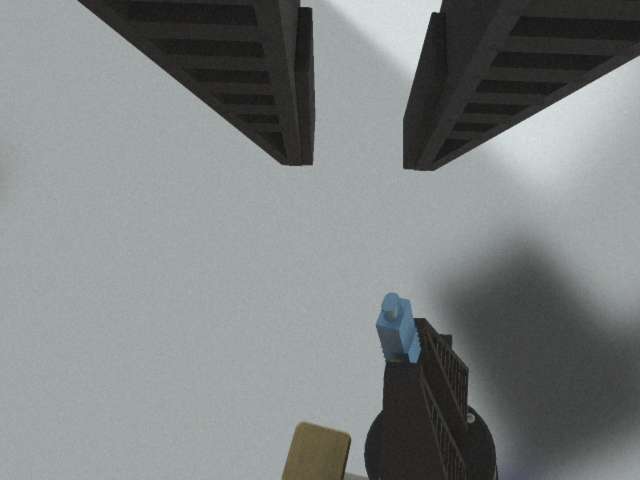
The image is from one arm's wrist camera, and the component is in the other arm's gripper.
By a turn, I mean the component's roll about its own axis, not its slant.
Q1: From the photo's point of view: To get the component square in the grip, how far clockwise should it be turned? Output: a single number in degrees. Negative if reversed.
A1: -11

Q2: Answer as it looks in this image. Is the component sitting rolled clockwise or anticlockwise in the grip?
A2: Clockwise

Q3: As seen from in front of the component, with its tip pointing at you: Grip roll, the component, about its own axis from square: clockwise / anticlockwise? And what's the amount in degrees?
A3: Clockwise, 11°

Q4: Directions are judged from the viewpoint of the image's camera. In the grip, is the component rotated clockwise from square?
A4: Yes
